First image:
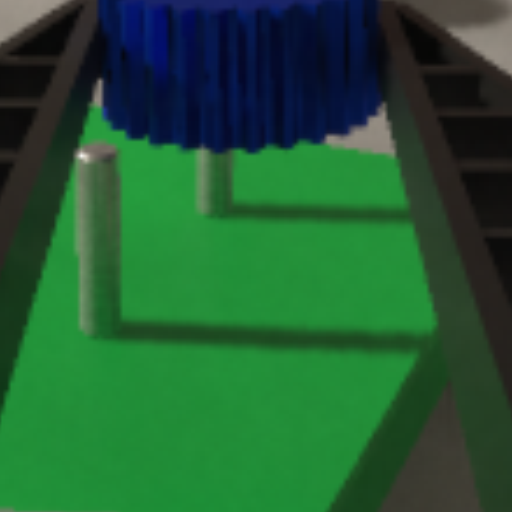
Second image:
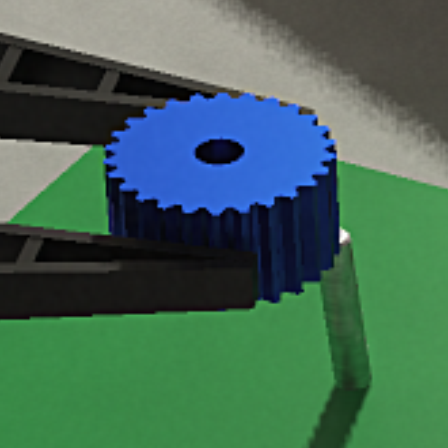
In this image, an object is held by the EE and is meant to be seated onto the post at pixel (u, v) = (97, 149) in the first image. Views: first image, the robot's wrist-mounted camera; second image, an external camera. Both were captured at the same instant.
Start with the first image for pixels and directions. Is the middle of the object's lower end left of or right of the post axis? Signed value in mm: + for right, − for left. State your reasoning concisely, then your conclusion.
Bottom at (241, 107), post at (97, 149)
Gap along the axis ≈ 9.6 mm
Pushed straight on, it lands at (240, 186)
Its miss has a component of 142.4 px right
Scale that way ≈ 8.72 px/mm
Offset = 142.4 / 8.72 = 16.3 mm
So: 16.3
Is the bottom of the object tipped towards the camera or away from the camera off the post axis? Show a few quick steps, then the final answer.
Bottom at (241, 107)
10 mm back along its center line: (239, 19)
If it were straight, that would be at (243, 21)
The difference has a component of 2.4 px away from the camera
At about 3.05 px/mm, that's 2.4 / 3.05 = 0.8 mm
Its tail end leans asin(0.8 / 10) = 5° that way, so its bottom points towards the camera
So: towards
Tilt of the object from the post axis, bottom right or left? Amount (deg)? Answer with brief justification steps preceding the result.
Bottom at (241, 107)
10 mm back along its center line: (239, 19)
If it were straight, that would be at (243, 21)
The difference has a component of 4.1 px left
At about 9.26 px/mm, that's 4.1 / 9.26 = 0.4 mm
Its tail end leans asin(0.4 / 10) = 2° that way, so its bottom points right
So: 2° right
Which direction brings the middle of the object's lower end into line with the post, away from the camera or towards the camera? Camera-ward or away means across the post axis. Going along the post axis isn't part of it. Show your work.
The first image: bottom at (241, 107), post at (97, 149)
The second image: bottom at (225, 247), post at (331, 236)
Let g be the gap along the axis, d the offset away from the first image's camera, and s the offset to the right in the first image
s ≈ 16.3 mm
In the first image it looks 4.4 mm out along the axis: 0.92 g + 0.4 d - 0.02 s = 4.4
In the second image it looks -14.0 mm across the axis (right is positive): 0.97 d - 0.25 s = -14.0
Solving: g = 9.6 mm, d = -10.2 mm
So: away
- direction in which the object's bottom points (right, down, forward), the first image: [0.03, 0.98, 0.22]
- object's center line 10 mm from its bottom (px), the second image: (221, 182)
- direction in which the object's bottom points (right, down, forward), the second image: [0.11, 0.89, 0.43]
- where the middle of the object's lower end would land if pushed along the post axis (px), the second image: (235, 306)
